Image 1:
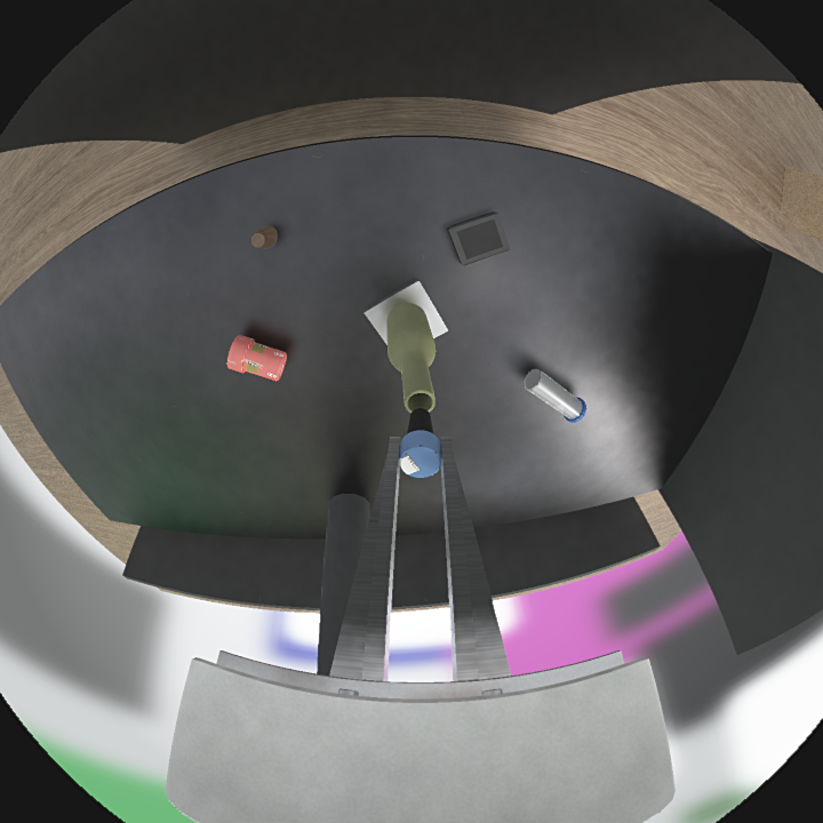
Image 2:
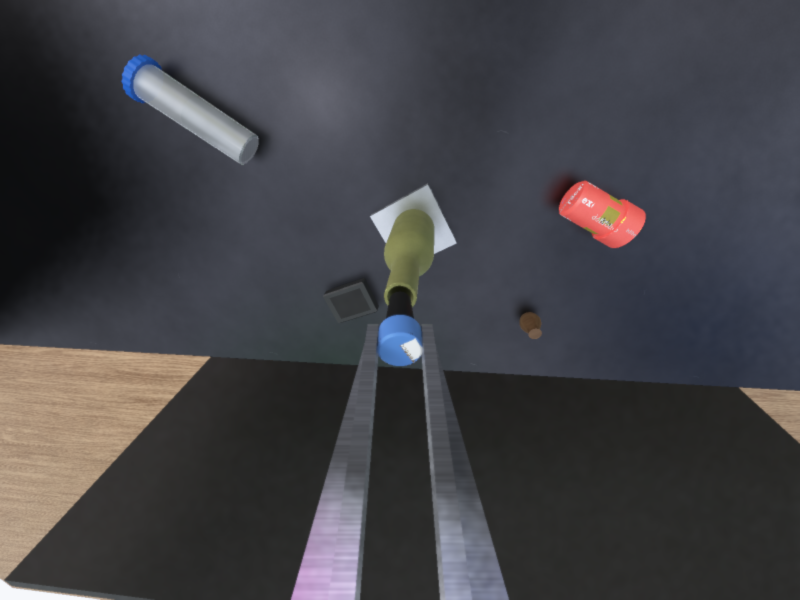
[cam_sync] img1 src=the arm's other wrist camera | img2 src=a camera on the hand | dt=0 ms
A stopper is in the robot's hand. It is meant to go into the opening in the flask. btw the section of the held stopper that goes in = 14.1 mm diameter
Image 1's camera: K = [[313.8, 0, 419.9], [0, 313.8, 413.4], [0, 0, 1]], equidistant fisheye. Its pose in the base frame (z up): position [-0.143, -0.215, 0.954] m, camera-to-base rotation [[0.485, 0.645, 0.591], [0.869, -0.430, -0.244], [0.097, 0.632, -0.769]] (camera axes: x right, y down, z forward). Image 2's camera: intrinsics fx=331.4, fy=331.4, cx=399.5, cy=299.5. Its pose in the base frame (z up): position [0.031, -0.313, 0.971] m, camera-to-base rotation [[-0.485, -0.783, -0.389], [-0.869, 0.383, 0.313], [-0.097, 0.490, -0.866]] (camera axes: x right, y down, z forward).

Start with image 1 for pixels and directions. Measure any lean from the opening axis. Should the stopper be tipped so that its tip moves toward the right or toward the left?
Its tip should move toward the left.

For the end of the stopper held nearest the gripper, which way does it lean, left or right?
left

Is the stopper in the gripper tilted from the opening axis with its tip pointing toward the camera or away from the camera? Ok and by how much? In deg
Away, 6 degrees

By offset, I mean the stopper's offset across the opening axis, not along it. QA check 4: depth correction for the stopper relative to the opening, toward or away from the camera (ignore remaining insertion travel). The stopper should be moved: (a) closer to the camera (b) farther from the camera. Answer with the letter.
a
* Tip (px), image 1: x=420, y=416
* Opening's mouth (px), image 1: x=420, y=403
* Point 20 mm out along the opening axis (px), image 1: x=423, y=426
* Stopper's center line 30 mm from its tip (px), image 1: x=420, y=452
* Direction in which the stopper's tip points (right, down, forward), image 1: [0.00, -0.57, 0.82]
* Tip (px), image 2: x=399, y=300
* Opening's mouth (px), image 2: x=400, y=297
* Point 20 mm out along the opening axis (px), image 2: x=396, y=316
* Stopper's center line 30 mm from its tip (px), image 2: x=399, y=338
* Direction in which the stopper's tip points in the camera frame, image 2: [0.00, -0.57, 0.82]
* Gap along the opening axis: 8.7 mm
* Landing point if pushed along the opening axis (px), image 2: x=401, y=293
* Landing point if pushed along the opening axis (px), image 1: x=418, y=407

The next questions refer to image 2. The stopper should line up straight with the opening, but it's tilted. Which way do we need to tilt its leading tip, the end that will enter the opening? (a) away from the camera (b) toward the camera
a

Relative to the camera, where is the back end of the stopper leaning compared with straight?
Away from the camera
